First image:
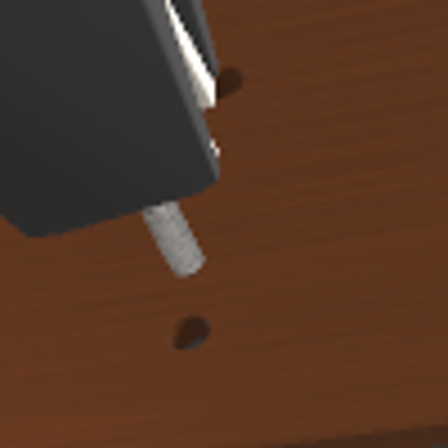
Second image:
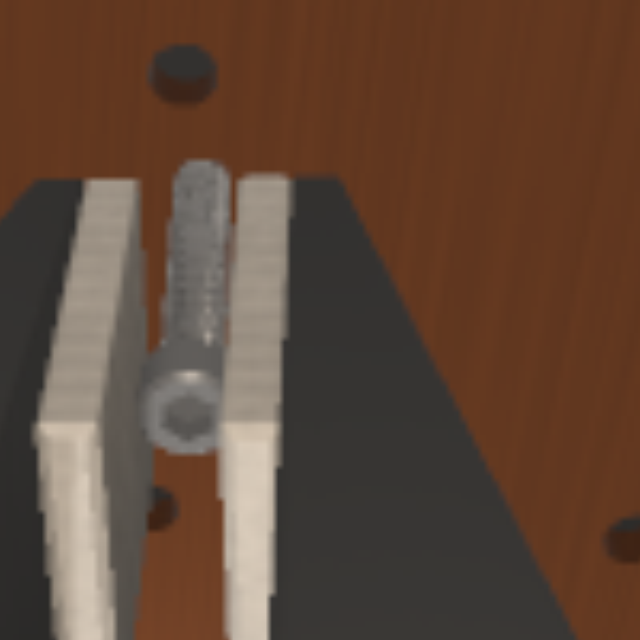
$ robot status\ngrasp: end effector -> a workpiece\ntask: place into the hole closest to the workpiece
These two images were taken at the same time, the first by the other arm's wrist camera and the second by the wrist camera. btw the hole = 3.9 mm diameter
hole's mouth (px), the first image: [189, 333]
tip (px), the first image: [187, 263]
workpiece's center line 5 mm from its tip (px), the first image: [167, 225]
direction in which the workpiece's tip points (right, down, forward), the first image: [0.35, 0.54, 0.76]
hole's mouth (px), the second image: [183, 75]
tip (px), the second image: [202, 181]
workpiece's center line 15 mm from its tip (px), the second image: [192, 346]
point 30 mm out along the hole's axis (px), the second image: [156, 402]
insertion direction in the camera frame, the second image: [-0.03, -0.41, 0.91]
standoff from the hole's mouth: 7.3 mm
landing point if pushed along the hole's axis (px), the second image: [206, 114]
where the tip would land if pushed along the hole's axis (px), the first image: [215, 316]
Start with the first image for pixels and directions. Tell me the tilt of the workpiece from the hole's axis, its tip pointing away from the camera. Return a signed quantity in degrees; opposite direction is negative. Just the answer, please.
0
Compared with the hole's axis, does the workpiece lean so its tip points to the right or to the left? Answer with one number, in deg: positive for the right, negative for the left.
0
